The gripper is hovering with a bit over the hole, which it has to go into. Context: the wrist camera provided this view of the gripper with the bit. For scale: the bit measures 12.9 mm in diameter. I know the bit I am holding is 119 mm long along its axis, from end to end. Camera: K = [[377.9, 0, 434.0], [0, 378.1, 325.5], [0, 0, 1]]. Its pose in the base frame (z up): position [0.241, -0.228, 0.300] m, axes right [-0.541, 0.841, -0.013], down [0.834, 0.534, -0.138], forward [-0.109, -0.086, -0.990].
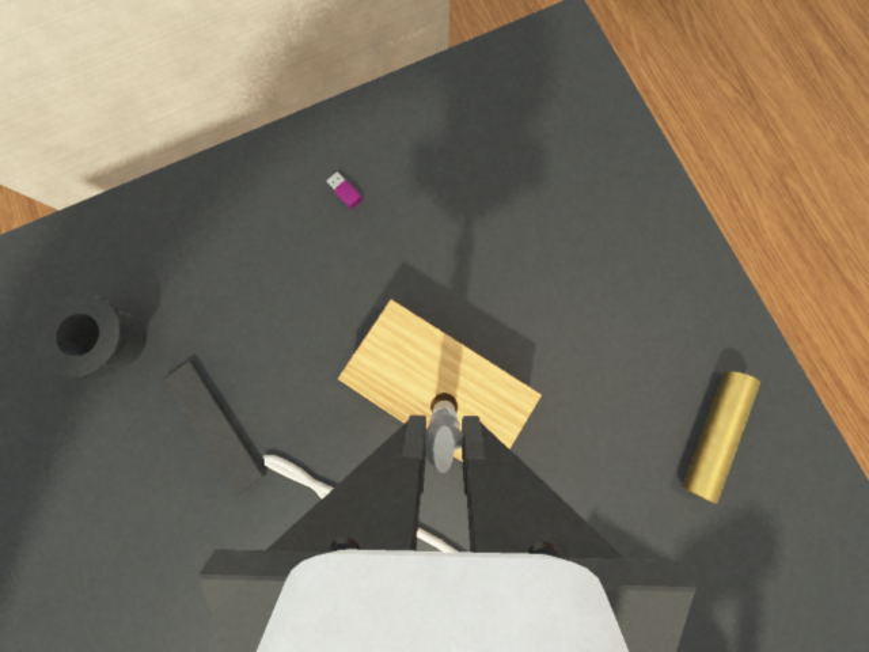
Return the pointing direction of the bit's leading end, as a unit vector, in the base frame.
[-0.01, 0.01, -1.00]

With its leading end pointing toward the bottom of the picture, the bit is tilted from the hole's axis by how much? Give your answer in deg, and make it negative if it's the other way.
0

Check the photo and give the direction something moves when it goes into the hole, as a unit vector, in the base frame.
[0.00, 0.00, -1.00]

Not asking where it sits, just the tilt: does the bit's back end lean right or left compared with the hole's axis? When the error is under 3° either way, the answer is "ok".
ok

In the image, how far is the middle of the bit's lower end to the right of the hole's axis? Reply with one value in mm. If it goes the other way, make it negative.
0

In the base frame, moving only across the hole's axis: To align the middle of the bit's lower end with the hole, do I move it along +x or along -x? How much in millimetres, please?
2 mm -x

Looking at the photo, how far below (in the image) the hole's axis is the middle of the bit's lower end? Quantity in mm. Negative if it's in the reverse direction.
3

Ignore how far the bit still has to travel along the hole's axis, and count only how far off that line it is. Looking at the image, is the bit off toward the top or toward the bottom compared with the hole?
It's off toward the bottom of the image.

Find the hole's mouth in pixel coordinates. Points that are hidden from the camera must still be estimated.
[444, 406]

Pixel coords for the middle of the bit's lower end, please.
[444, 411]

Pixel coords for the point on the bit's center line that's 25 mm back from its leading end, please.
[444, 415]

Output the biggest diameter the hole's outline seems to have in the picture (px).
28

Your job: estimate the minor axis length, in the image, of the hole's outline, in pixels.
28

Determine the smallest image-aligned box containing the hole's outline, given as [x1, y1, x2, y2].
[430, 392, 458, 420]

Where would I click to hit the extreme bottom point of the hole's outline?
[444, 421]

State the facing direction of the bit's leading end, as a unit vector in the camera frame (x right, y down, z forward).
[0.03, 0.13, 0.99]

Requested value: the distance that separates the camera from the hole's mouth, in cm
23.1 cm

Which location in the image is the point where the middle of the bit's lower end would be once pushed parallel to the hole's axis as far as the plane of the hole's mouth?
[444, 411]

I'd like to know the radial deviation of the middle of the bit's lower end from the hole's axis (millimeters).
3
